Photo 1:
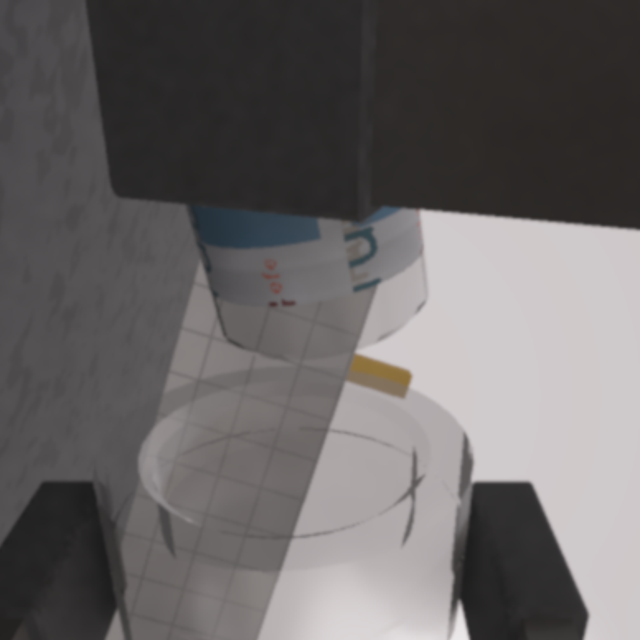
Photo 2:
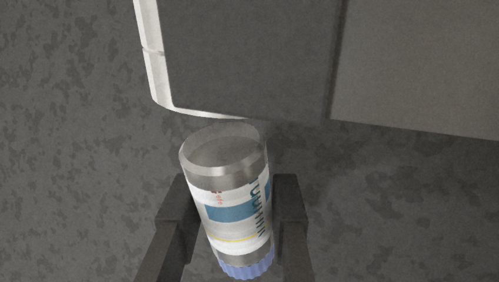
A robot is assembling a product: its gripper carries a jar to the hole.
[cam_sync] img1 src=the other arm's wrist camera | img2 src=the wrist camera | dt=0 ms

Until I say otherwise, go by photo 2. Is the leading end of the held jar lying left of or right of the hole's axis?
left
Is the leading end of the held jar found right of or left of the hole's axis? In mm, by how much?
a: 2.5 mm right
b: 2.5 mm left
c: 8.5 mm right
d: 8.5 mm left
d
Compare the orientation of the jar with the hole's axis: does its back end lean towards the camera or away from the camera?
away
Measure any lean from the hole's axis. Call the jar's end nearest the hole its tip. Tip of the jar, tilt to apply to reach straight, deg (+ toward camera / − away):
-8°
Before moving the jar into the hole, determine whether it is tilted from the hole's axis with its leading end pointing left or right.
left
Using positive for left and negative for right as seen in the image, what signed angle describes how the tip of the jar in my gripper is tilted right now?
7°
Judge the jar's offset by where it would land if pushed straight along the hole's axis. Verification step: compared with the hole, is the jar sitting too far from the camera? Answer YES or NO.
NO
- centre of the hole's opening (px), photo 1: (286, 444)
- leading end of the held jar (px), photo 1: (326, 316)
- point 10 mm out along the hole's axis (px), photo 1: (284, 389)
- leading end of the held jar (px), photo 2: (221, 141)
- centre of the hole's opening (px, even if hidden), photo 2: (243, 85)
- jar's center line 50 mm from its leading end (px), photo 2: (240, 224)
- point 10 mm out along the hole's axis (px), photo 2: (243, 112)
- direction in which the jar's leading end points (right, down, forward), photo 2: [-0.12, -0.80, -0.58]
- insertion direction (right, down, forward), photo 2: [-0.01, -0.89, -0.46]
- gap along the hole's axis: 19.5 mm
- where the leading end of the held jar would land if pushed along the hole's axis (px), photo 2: (217, 88)
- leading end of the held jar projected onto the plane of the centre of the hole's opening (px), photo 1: (327, 425)
